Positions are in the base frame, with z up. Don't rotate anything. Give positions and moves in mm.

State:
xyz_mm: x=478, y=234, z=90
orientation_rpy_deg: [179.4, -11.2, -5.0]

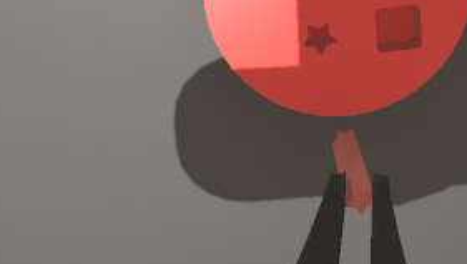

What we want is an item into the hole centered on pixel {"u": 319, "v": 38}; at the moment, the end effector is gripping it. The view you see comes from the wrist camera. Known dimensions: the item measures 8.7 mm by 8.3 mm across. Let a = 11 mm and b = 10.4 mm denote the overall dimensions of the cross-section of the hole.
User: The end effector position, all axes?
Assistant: x=478, y=234, z=90

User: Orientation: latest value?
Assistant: [179.4, -11.2, -5.0]
